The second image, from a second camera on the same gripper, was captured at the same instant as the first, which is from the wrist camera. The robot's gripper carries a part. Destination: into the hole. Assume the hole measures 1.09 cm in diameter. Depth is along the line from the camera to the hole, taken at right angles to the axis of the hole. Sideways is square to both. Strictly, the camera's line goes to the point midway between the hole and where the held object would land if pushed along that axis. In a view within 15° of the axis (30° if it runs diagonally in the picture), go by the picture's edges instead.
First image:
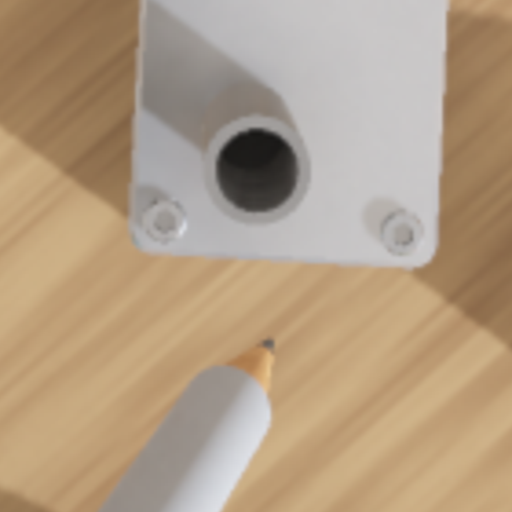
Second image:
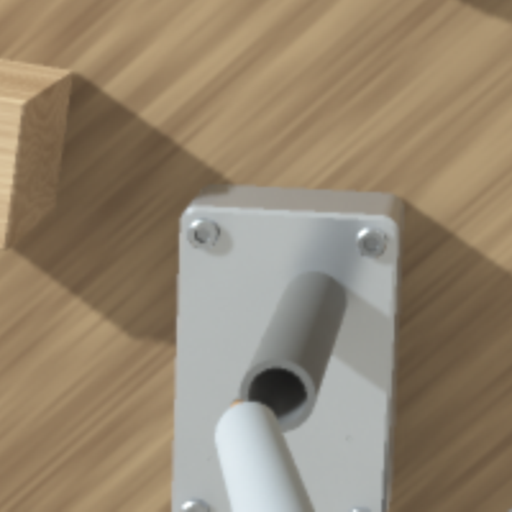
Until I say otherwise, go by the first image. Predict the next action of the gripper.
Tilt the part's rear end 16.6° right and 9.5° toward the top of the picture, pivoting on its leading end. Shift the part 14.4 mm toward the top of the picture. Then push it straight in.
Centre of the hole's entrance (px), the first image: (257, 170)
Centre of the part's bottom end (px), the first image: (269, 342)
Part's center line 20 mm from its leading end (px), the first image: (221, 417)
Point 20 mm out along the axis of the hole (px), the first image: (262, 194)
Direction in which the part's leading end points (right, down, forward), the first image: [0.29, -0.11, 0.95]
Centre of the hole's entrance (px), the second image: (277, 396)
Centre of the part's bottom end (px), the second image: (236, 401)
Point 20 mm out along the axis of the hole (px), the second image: (256, 449)
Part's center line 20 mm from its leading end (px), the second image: (248, 438)
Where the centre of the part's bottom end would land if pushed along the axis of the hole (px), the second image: (273, 320)
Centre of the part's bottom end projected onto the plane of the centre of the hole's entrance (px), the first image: (260, 283)
